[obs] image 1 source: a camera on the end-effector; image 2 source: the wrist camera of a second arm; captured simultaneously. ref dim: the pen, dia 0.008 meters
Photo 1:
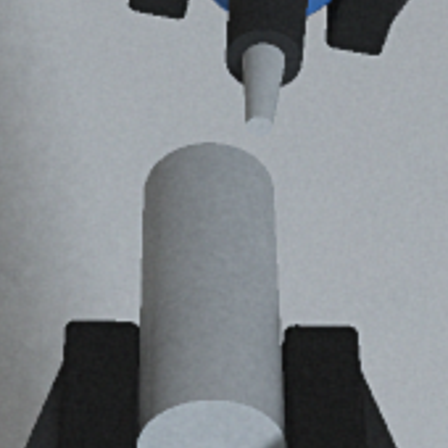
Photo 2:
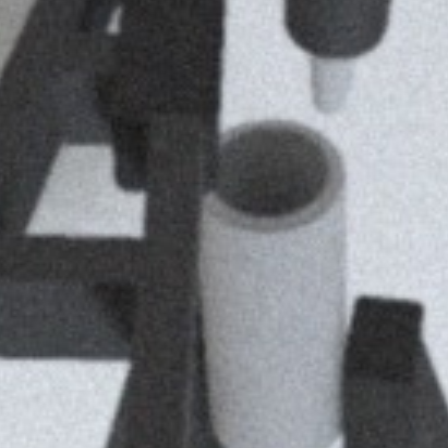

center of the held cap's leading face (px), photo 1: (208, 192)
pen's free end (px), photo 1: (259, 126)
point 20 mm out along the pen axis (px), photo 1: (247, 291)
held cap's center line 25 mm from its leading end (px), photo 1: (210, 402)
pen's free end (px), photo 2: (329, 101)
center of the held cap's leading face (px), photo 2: (269, 171)
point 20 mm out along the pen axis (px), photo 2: (316, 260)
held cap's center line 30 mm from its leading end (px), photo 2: (279, 409)
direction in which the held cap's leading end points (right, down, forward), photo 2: [0.01, -0.75, -0.66]
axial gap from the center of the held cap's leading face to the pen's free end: 9.0 mm
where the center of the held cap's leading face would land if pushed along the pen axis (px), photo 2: (273, 96)
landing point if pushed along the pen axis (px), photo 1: (215, 121)
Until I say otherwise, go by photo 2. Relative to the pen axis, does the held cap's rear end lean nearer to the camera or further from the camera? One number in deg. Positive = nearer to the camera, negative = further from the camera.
5
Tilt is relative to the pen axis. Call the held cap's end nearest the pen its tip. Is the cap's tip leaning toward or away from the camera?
It's leaning away from the camera.
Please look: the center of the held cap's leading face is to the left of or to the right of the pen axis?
left
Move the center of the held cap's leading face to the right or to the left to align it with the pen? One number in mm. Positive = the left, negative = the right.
-4.0
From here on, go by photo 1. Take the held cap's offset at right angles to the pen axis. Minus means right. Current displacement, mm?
4.0 mm
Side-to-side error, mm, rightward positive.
-4.0 mm
